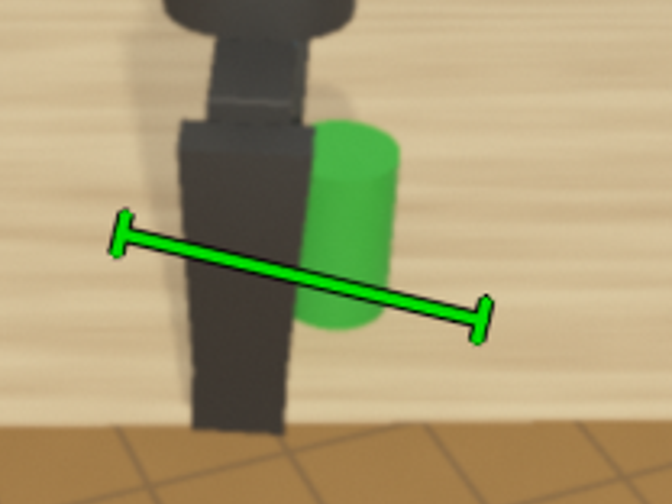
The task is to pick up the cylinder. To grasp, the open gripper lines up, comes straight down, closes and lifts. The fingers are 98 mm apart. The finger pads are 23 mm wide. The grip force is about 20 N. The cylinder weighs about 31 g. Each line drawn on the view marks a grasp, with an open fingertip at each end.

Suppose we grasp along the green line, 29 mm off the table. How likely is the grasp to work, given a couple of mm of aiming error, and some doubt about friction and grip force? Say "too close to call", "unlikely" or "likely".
unlikely
